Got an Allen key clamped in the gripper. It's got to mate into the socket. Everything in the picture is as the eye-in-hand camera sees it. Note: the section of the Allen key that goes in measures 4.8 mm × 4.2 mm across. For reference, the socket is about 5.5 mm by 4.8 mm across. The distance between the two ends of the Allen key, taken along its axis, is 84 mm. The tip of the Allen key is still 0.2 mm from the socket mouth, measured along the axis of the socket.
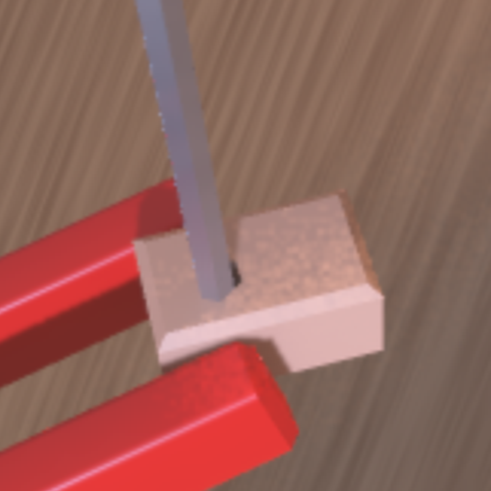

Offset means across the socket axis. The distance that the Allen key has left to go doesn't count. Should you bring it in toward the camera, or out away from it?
Out away from it
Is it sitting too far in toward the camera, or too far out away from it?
Too far in toward the camera
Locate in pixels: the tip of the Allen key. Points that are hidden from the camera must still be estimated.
[215, 285]
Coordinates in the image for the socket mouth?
[220, 276]
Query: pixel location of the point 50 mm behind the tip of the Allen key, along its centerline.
[167, 44]
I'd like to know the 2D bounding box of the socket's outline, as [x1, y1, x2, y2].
[199, 257, 241, 296]
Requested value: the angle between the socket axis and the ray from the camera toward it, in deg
28°
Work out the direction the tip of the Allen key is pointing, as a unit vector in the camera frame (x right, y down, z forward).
[0.12, 0.67, 0.74]
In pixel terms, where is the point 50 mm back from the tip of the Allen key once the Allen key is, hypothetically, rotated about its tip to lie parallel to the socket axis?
[178, 42]
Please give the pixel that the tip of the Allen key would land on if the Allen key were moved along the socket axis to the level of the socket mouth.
[215, 286]
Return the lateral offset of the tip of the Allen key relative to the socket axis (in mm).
1.4 mm
